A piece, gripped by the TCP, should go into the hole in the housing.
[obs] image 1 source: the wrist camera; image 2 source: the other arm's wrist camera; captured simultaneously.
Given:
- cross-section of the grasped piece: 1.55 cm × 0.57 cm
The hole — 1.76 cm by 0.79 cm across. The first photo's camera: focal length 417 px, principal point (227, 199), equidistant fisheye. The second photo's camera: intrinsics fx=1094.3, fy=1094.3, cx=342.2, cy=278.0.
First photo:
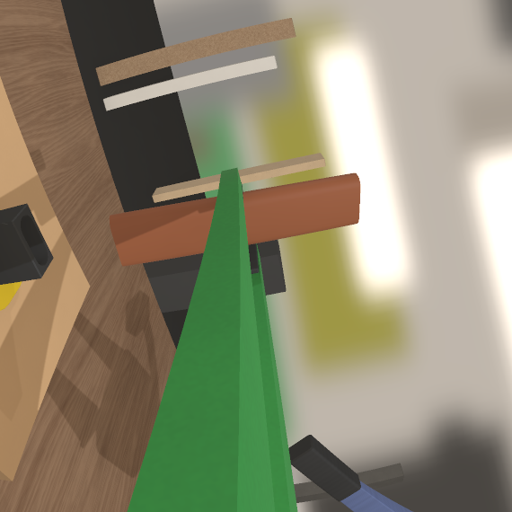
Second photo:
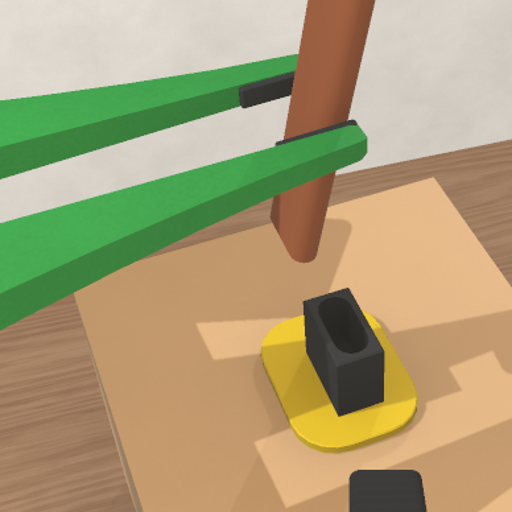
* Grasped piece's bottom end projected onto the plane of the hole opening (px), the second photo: (300, 338)
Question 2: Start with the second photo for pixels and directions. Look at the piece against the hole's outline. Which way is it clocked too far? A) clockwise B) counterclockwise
B
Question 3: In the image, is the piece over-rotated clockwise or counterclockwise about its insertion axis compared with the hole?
counterclockwise
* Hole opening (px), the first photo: (34, 240)
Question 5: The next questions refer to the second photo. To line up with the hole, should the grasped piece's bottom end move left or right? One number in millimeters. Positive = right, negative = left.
10
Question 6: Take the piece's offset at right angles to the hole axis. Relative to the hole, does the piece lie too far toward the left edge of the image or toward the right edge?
It lies too far toward the left edge.
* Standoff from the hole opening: 32 mm
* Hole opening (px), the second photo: (342, 324)
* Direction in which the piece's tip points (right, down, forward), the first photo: [-0.98, 0.17, -0.07]
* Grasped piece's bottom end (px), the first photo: (117, 241)
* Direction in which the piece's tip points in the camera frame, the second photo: [-0.17, 0.65, 0.74]
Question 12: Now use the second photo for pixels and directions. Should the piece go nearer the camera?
No
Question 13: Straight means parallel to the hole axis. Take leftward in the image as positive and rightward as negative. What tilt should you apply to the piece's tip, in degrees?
-11°
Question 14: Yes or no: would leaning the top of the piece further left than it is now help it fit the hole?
yes
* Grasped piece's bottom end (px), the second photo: (293, 234)
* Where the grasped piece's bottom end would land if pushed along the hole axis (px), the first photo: (21, 259)
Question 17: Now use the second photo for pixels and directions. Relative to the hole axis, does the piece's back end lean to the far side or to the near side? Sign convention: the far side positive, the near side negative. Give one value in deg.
-3
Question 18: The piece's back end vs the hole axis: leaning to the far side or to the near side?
Near side
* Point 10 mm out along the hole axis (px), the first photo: (60, 235)
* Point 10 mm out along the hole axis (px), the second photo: (342, 294)
